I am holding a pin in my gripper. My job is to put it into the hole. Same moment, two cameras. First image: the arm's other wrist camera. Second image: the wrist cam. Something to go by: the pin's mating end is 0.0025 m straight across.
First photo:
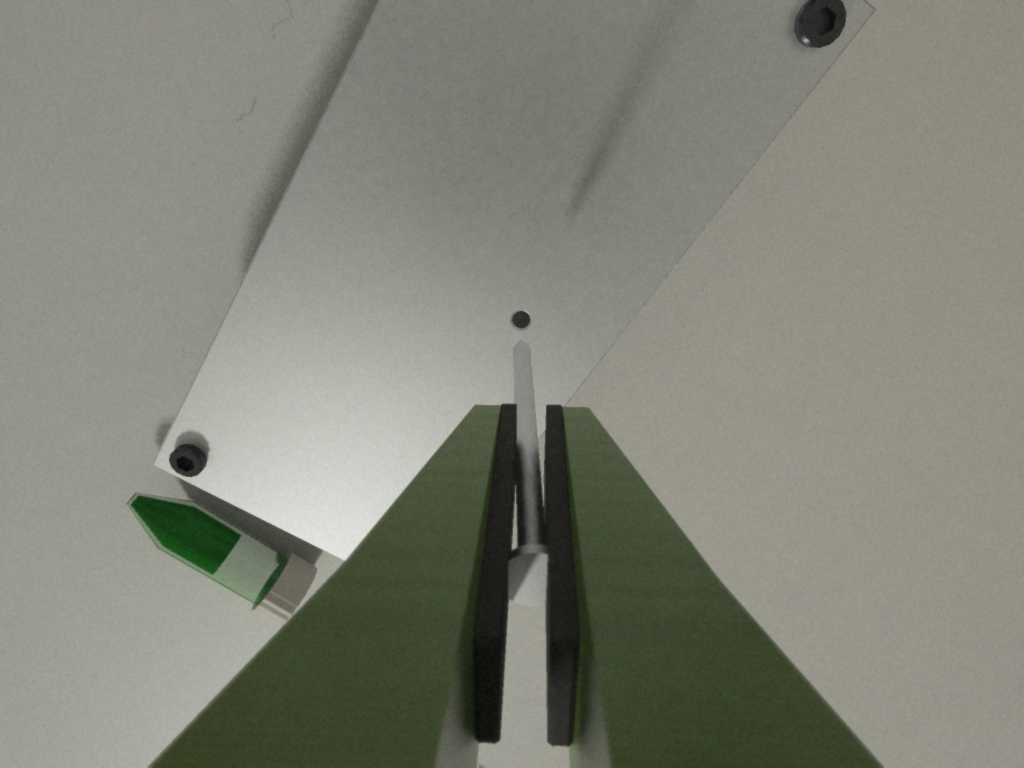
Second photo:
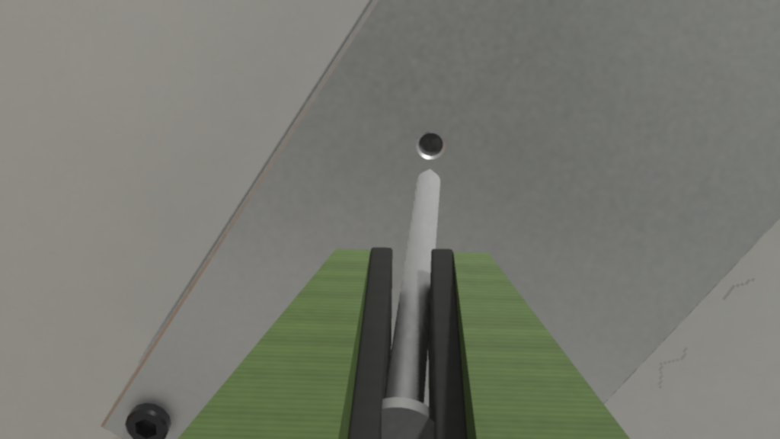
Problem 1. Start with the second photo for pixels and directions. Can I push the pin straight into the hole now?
Yes. It's lined up and straight, so slide it straight in.
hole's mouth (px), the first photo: (521, 320)
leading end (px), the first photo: (521, 340)
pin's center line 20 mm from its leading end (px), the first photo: (524, 402)
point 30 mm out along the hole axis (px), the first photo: (519, 403)
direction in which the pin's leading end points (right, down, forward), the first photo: [-0.01, -0.44, 0.90]
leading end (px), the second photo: (429, 170)
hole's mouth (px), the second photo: (430, 145)
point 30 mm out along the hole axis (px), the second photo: (428, 250)
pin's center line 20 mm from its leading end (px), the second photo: (421, 241)
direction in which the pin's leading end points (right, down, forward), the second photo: [0.08, -0.37, 0.92]
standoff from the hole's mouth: 9.1 mm
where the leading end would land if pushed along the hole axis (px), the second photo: (430, 145)
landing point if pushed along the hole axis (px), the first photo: (521, 320)

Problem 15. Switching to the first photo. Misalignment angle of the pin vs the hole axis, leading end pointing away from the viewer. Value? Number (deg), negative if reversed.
-1
